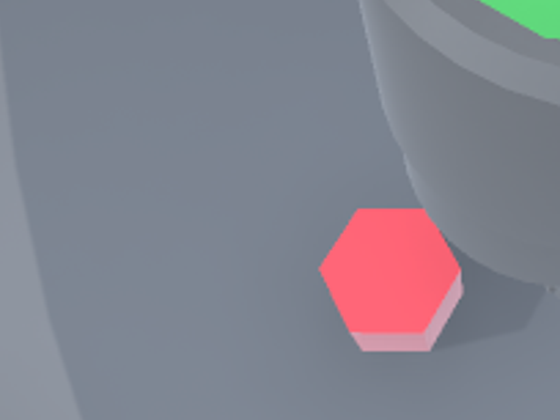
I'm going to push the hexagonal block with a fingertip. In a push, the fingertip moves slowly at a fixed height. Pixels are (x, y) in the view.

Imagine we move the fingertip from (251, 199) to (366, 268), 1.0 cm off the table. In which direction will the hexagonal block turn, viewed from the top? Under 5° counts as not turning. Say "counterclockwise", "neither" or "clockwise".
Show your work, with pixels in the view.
In the view, it goes mostly right.
The center of mass is at (394, 282). Projected to the push's height, it's at (395, 286).
The push's line passes through the center of mass.
Pushing right, through the center of mass, slides it with almost no turn.
Answer: neither
